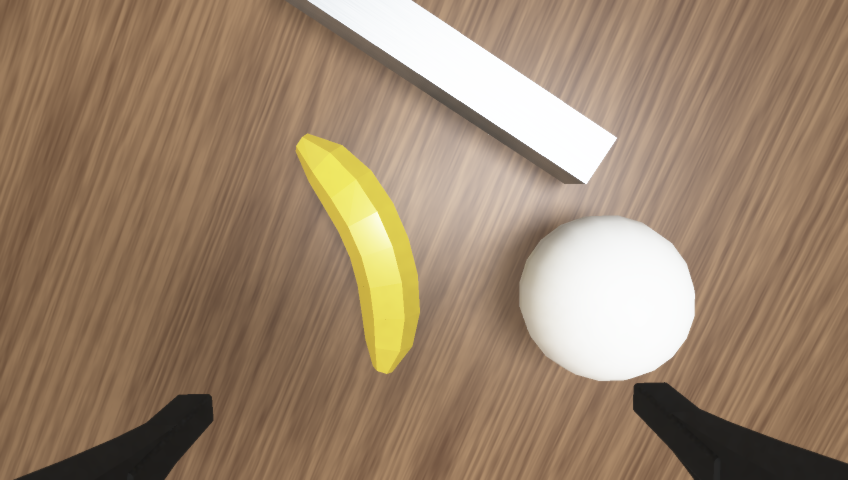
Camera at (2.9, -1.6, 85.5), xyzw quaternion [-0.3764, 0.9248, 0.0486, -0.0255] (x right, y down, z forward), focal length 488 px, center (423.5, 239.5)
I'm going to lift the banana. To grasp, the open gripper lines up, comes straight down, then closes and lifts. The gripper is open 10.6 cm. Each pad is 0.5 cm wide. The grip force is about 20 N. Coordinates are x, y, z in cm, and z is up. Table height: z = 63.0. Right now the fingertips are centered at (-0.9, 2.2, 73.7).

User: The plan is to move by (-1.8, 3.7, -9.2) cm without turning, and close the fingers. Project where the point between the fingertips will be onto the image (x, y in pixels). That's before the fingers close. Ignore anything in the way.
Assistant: (393, 396)

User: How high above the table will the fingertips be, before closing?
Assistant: 1.5 cm

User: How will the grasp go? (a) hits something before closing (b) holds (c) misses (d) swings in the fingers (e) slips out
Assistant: c

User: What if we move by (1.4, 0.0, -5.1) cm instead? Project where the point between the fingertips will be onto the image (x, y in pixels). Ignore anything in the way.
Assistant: (394, 313)

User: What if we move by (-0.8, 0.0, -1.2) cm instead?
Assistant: (442, 401)

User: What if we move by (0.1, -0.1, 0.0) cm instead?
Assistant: (423, 397)
